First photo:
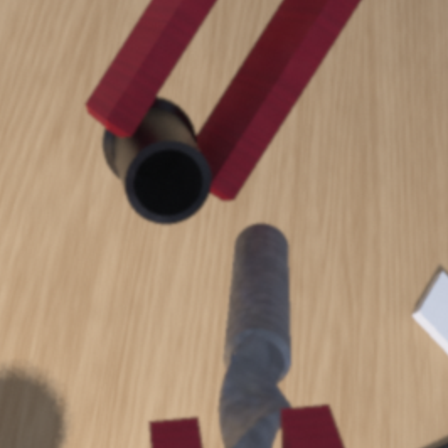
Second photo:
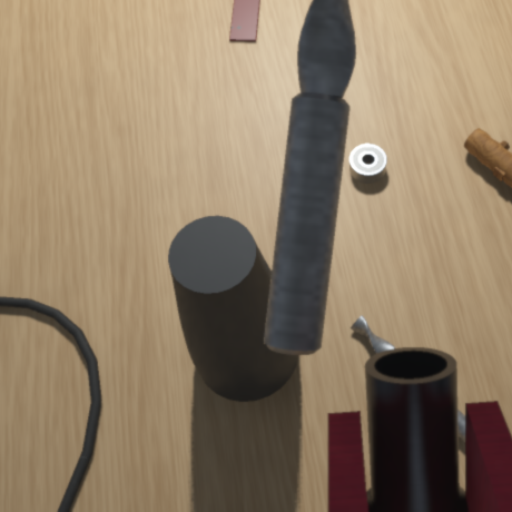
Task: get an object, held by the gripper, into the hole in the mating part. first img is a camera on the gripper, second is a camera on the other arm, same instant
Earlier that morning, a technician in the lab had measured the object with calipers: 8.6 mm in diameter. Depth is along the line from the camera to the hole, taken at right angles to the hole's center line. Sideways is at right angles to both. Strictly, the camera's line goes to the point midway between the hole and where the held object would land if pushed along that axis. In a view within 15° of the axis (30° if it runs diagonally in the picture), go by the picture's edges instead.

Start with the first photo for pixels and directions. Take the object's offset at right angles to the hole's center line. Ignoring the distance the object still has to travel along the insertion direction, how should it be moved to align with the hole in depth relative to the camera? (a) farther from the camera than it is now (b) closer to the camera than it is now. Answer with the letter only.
b
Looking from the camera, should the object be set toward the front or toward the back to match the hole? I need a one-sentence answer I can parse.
It should be set toward the front.
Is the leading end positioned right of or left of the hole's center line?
right
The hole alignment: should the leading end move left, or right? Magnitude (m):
0.0081 m left
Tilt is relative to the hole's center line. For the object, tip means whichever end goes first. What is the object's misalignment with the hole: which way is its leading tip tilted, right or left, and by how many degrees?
Right, 13 degrees
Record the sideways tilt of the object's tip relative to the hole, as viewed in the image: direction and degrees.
Right, 13°
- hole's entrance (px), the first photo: (168,183)
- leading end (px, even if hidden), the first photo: (261,246)
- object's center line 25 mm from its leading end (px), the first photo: (258,317)
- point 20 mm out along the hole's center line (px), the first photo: (188,226)
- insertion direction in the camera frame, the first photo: [-0.16, -0.27, 0.95]
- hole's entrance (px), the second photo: (410,364)
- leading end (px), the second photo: (292,349)
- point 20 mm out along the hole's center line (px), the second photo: (406,235)
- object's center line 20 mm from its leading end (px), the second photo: (307,216)
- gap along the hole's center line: 0.0035 m
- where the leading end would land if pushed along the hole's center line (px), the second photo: (293,371)
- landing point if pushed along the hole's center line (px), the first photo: (256,238)
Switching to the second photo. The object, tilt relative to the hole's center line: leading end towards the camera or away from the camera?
towards
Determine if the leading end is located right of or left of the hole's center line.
left
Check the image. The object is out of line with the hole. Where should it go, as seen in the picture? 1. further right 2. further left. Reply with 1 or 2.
1
